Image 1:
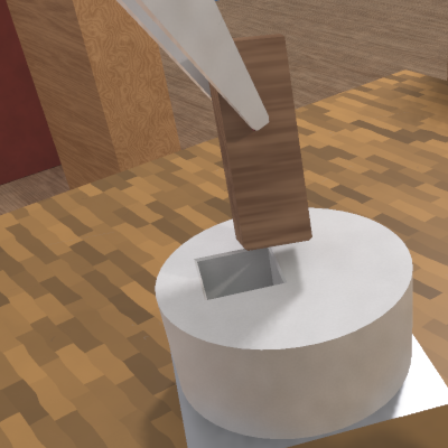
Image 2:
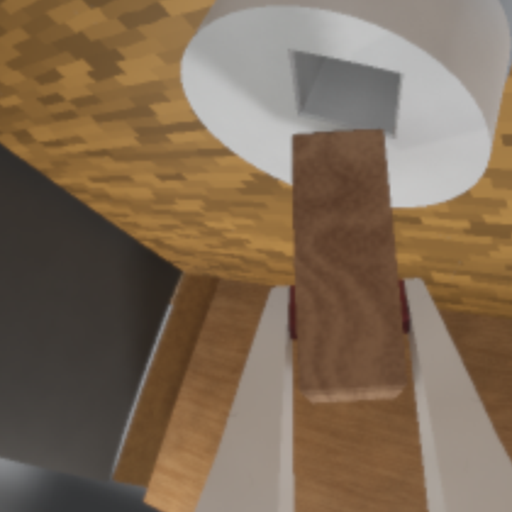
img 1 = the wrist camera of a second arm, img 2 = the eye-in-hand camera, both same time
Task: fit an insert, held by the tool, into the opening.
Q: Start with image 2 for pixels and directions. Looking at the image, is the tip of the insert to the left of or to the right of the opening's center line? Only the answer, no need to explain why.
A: Right

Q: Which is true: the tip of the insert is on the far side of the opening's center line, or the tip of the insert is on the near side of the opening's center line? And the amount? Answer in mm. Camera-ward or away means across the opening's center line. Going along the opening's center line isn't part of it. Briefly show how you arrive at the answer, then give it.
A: Image 2: tip at (338, 151), opening at (345, 96)
Image 1: tip at (273, 241), opening at (238, 270)
Let g be the gap along the axis, d the offset away from image 2's camera, and s the offset to the right in image 2
s ≈ 3.9 mm
In image 2 it looks 16.7 mm out along the axis: 0.81 g + 0.58 d - 0.01 s = 16.7
In image 1 it looks 15.6 mm across the axis (right is positive): 0.99 d + 0.13 s = 15.6
Solving: g = 9.7 mm, d = 15.2 mm
So: 15.2 mm to the far side

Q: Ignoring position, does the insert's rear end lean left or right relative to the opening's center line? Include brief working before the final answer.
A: Tip at (338, 151)
50 mm back along its center line: (348, 309)
If it were straight, that would be at (285, 301)
The difference has a component of 61.9 px right
At about 3.61 px/mm, that's 61.9 / 3.61 = 17.1 mm
Its rear end leans asin(17.1 / 50) = 20° that way, so its tip points left
So: Right

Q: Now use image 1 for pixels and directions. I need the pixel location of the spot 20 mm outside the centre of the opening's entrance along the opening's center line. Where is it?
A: (230, 226)

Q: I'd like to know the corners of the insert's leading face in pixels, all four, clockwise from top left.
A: (239, 241), (296, 232), (309, 240), (247, 250)

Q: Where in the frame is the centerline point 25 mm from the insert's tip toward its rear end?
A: (263, 177)

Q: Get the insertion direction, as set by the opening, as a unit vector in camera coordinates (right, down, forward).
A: [0.05, 0.78, 0.62]

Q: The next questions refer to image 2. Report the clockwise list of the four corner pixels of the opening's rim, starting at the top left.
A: (291, 52), (399, 75), (392, 136), (300, 114)

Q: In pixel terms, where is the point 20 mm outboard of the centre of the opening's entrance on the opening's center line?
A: (324, 151)

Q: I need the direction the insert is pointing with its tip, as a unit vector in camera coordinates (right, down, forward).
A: [-0.06, -0.96, 0.27]

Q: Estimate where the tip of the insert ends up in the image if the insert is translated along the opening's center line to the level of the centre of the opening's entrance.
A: (347, 126)

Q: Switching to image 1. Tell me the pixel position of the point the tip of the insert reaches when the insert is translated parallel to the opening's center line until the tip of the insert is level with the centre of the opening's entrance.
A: (276, 261)

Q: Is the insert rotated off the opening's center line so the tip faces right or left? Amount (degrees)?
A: 0°

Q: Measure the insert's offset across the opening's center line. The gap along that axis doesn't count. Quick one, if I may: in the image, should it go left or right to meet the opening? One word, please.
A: left
